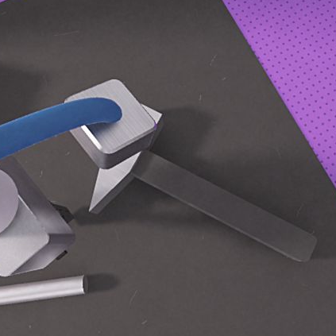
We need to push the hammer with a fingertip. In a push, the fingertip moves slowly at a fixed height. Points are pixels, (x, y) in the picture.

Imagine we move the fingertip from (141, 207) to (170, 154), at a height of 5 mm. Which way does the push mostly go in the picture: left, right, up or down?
up

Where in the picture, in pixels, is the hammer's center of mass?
(136, 157)

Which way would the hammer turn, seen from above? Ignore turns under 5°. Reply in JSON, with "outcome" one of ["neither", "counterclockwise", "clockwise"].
{"outcome": "counterclockwise"}
